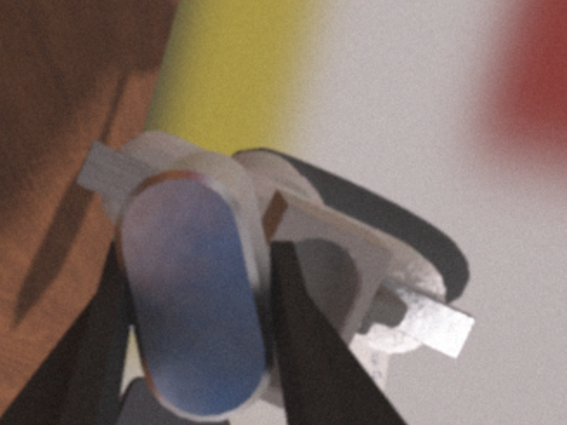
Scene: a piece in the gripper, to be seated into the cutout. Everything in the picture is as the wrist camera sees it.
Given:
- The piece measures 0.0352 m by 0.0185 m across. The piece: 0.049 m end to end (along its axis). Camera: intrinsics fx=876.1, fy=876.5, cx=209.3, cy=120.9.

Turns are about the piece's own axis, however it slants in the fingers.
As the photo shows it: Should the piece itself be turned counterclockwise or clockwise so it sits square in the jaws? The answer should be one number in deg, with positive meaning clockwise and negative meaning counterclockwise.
13

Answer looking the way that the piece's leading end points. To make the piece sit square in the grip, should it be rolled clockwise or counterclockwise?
clockwise

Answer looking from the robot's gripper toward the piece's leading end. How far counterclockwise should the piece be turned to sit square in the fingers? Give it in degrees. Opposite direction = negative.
-13

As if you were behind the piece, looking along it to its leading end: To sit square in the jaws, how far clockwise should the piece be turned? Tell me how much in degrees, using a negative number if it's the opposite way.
13
